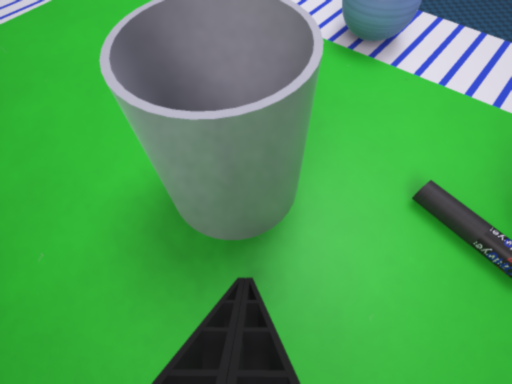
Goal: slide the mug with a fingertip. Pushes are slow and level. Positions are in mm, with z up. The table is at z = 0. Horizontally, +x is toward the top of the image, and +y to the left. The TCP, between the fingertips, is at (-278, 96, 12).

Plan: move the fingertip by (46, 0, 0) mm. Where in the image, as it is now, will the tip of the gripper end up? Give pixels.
(247, 212)

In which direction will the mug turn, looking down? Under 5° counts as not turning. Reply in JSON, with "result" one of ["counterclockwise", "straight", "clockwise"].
{"result": "straight"}
